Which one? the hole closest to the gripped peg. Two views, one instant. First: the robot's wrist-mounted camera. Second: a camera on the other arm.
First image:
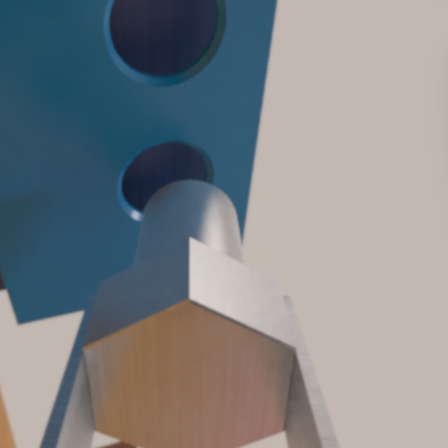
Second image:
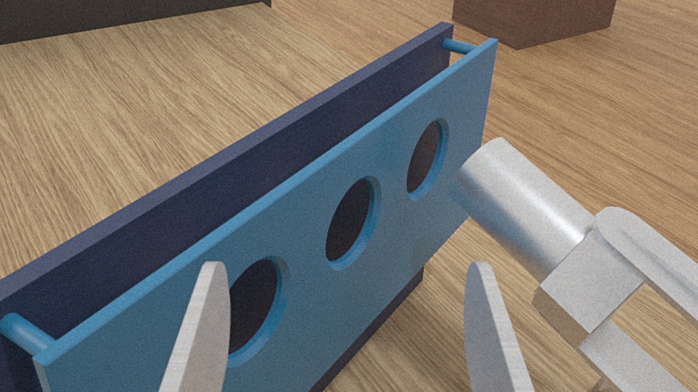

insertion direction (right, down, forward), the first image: [-0.31, -0.66, 0.68]
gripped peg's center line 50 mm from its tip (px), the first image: [189, 326]
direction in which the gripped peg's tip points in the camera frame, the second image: [-0.64, -0.66, 0.39]
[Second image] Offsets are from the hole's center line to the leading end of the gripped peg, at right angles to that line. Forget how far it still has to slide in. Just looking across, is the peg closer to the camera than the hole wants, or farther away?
farther away
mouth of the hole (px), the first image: [166, 184]
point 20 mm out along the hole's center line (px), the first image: [184, 221]
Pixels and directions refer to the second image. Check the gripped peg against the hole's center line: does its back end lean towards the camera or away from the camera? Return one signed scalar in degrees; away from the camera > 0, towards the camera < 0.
-0.7
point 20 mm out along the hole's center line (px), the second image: [475, 176]
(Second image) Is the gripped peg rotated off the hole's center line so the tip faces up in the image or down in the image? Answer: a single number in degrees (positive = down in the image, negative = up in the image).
-22.1
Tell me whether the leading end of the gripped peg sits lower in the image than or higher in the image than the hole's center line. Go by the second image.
higher
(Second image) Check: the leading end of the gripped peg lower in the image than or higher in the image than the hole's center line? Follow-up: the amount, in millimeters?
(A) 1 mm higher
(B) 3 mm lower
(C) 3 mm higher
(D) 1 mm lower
C
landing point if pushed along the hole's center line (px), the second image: [431, 152]
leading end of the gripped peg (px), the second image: [476, 168]
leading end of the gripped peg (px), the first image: [189, 223]
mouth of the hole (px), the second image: [428, 159]
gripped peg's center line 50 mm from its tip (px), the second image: [578, 260]
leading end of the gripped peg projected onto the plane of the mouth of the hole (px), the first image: [172, 189]
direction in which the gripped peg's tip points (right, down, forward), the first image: [0.00, -0.51, 0.86]
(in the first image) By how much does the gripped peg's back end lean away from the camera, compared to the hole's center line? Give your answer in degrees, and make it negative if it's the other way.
-18.6
